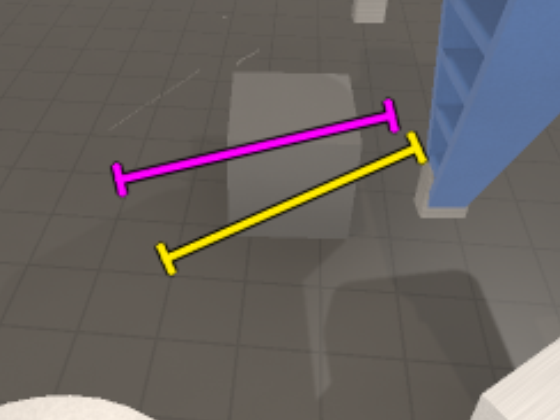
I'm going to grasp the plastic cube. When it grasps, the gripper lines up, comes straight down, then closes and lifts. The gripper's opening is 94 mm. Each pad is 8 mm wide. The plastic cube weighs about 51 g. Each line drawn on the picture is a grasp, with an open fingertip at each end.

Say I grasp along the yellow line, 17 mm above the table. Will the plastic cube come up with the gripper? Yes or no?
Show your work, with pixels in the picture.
Open fingertips: (166, 258) and (416, 147)
Way in: clear.
The fingers overlap it by 21 mm from their tips.
They only catch its edge, so the first finger pushes it aside.
Answer: No
